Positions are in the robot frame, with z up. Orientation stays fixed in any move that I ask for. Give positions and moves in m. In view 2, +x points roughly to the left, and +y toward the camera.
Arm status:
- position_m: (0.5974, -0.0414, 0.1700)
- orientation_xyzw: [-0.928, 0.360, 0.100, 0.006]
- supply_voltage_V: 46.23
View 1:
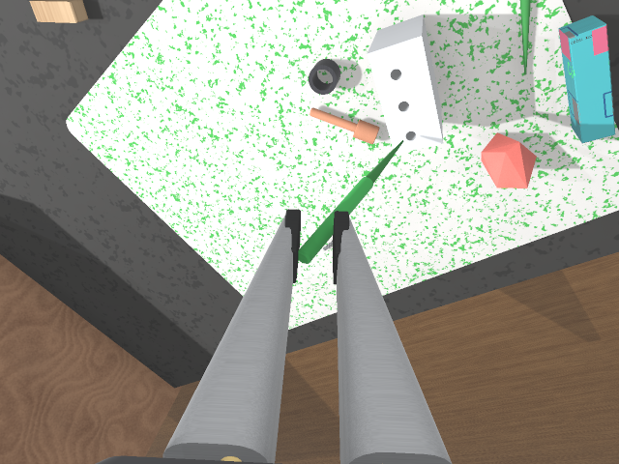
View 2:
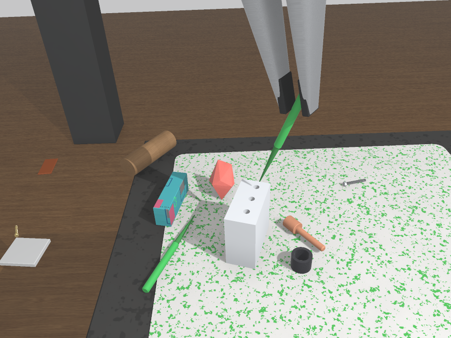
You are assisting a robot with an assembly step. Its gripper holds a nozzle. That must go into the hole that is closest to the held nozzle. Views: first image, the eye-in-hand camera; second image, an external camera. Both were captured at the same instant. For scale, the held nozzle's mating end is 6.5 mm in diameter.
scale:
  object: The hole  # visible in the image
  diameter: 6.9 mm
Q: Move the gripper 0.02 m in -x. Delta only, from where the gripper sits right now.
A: (-0.0200, 0.0000, 0.0000)

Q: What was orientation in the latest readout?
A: [-0.928, 0.360, 0.100, 0.006]
